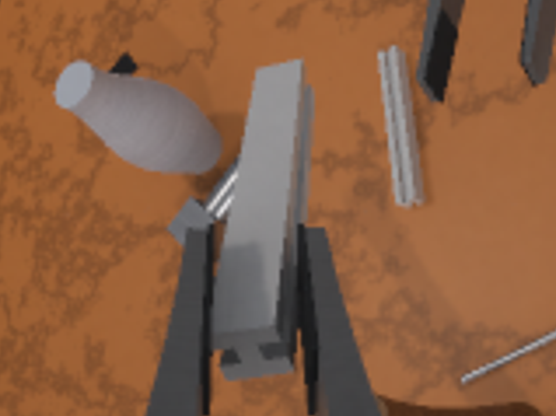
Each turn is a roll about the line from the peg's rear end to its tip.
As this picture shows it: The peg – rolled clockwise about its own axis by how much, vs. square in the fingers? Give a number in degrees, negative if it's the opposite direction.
-18
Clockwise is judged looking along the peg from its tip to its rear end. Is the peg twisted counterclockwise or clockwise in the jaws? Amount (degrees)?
18° clockwise
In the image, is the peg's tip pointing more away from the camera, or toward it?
away
